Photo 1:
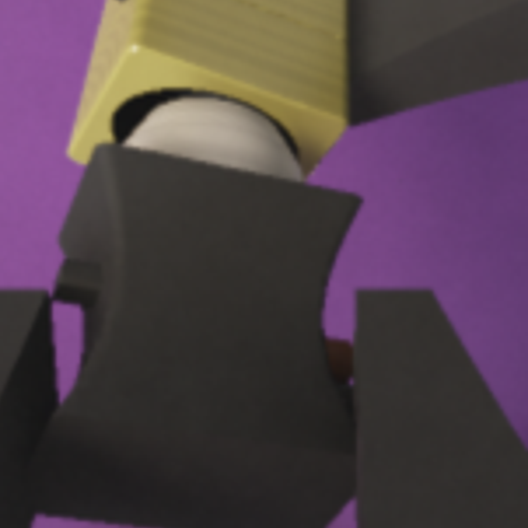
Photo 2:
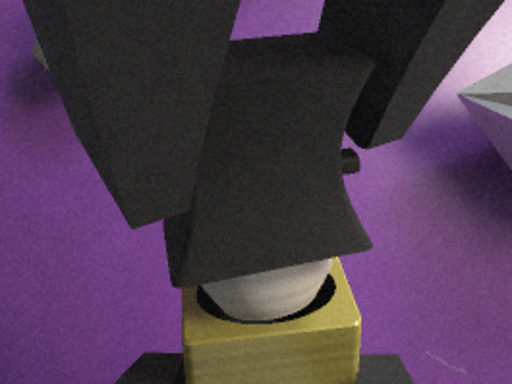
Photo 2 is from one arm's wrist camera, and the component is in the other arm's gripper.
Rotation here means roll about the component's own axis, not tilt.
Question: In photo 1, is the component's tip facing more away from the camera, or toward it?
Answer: away
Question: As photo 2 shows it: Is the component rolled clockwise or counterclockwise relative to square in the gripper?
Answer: clockwise
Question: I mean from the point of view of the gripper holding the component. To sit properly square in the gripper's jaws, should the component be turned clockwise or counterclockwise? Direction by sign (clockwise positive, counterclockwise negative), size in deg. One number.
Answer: -21.4
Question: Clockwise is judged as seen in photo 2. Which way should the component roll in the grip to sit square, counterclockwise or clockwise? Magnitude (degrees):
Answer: counterclockwise, 21.4°
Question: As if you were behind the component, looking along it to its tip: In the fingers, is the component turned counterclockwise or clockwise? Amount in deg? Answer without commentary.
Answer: clockwise, 21.4°
